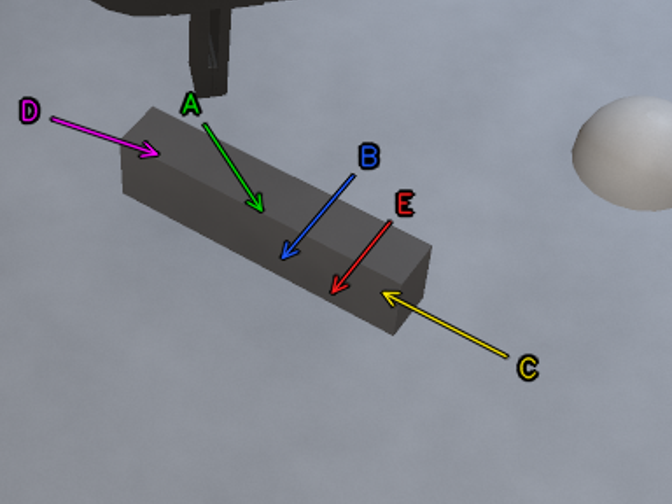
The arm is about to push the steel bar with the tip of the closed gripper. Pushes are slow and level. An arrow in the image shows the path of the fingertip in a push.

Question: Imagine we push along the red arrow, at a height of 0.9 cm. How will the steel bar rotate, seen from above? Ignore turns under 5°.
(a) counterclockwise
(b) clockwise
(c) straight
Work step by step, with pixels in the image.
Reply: The push goes from (389, 222) to (332, 292).
In the image, it goes mostly down.
The center of mass is at (269, 218). Projected to the push's height, it's at (269, 227).
The push's line passes right of the center of mass.
Pushing down, right of the center of mass, turns it clockwise.
Answer: b
